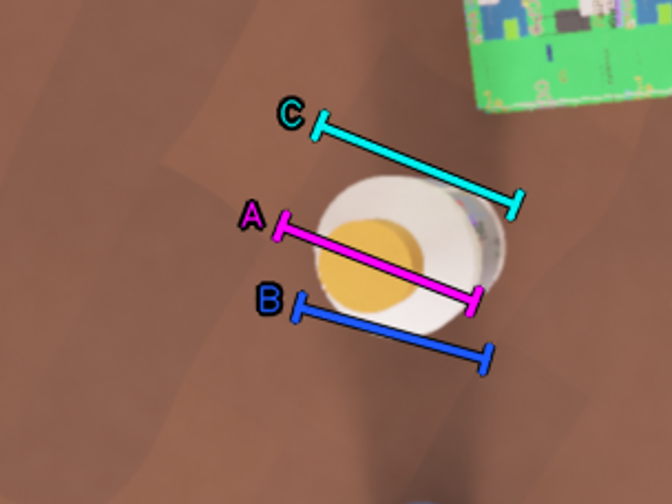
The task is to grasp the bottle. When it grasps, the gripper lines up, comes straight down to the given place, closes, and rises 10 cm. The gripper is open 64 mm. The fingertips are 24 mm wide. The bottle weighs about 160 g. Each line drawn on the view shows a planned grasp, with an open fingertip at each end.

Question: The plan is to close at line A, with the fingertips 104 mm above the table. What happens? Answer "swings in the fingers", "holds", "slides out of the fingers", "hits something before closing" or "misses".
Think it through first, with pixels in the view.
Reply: Open fingertips: (281, 226) and (474, 301)
Way in: clear.
The fingers overlap it by 17 mm from their tips.
Width at the pads: 27 mm
Once gripped, the pads press on it head-on.
Weight: about 160 g
Center of mass: (417, 252), 0 mm horizontally from the middle of where it's gripped
The pads can hold that.
Answer: holds
